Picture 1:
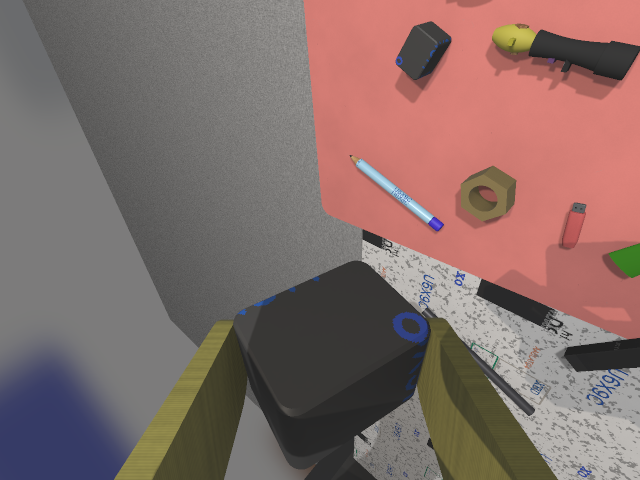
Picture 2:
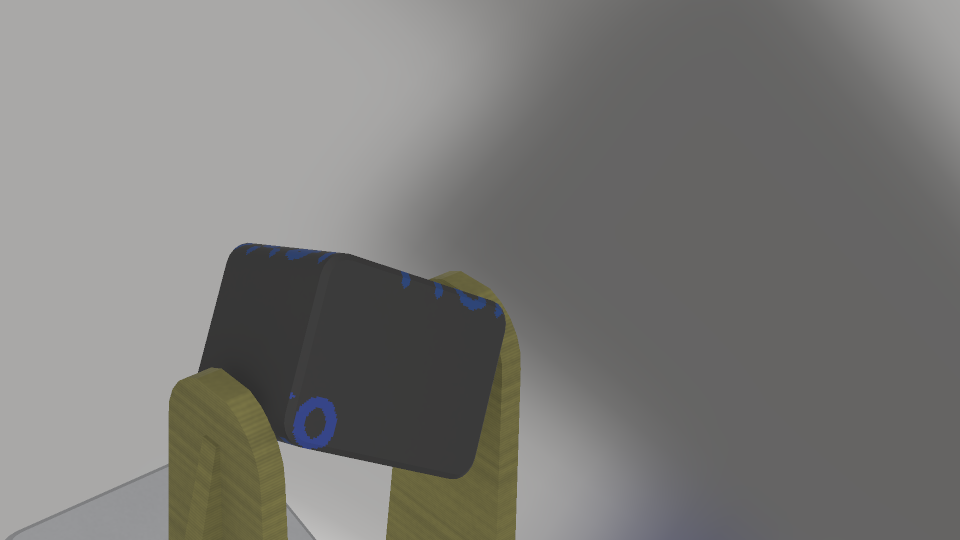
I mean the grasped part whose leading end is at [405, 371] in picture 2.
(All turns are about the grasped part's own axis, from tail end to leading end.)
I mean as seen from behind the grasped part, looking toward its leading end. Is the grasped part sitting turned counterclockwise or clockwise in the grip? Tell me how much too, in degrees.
31.9° counterclockwise
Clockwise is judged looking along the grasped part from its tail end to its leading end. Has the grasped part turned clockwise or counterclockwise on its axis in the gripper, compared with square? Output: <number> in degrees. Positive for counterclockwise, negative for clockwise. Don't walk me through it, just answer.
31.9
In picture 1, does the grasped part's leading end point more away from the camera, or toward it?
away
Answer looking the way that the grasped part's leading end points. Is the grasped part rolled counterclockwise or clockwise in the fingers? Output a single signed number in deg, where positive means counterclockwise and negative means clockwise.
31.9
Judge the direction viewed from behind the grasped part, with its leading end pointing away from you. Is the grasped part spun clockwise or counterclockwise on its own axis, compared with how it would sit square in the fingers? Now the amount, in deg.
31.9° counterclockwise
